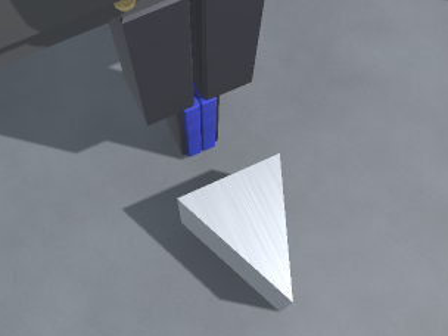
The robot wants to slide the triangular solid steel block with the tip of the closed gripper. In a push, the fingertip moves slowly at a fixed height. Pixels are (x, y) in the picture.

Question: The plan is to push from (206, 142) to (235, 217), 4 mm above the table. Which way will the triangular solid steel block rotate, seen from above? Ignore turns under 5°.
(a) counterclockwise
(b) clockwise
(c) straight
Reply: c

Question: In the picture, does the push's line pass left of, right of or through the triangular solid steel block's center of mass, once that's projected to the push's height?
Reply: Through it

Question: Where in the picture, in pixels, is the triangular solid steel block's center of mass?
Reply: (246, 228)
